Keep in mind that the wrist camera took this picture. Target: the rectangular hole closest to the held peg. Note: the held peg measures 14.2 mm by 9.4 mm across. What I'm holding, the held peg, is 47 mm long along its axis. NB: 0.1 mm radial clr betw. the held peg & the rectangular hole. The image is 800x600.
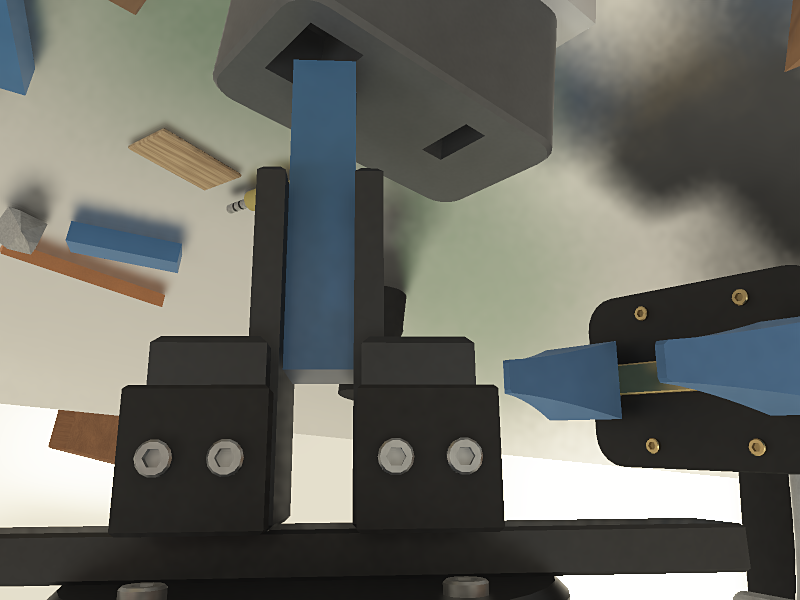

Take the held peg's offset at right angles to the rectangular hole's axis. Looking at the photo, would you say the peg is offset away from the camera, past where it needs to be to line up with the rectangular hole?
Yes

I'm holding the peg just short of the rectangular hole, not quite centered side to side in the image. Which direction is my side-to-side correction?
Leftward.

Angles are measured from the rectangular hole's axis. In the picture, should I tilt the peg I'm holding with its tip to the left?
No

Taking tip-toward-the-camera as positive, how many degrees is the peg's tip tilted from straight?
3 degrees

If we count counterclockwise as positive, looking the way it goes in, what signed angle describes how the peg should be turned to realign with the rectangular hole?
-35°
